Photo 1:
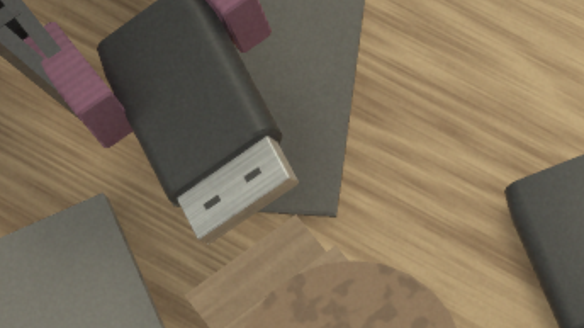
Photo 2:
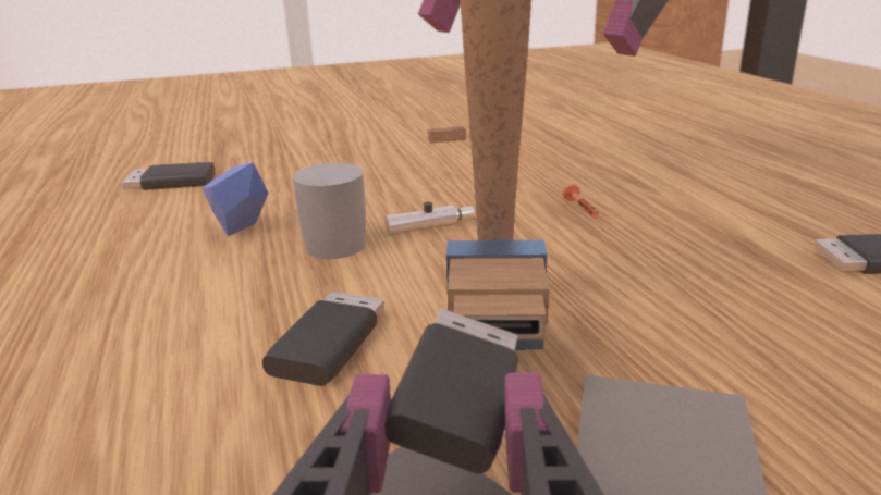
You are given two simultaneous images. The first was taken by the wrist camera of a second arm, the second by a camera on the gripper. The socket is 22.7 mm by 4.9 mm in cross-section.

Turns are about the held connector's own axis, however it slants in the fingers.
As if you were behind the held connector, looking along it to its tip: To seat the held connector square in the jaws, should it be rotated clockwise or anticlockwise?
anticlockwise
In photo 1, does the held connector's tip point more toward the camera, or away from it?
toward
